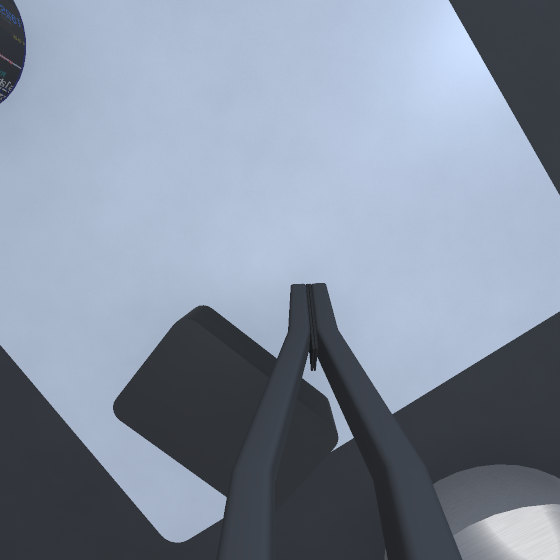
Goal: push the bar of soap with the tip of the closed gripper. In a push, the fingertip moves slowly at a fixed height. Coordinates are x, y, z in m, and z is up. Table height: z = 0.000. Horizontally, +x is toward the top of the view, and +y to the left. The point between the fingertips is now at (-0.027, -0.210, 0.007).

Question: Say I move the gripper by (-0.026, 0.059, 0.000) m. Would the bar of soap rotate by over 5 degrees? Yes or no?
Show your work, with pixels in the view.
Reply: The push goes from (307, 296) to (190, 347).
In the view, it goes mostly left.
The center of mass is at (231, 406). Projected to the push's height, it's at (233, 400).
The push's line passes above the center of mass.
Pushing left, above the center of mass, turns it counterclockwise.
Answer: Yes

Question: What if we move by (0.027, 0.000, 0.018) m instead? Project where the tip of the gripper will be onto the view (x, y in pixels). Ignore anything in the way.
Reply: (312, 239)

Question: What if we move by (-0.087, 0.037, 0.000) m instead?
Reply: (236, 458)

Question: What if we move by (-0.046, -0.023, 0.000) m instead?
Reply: (352, 385)
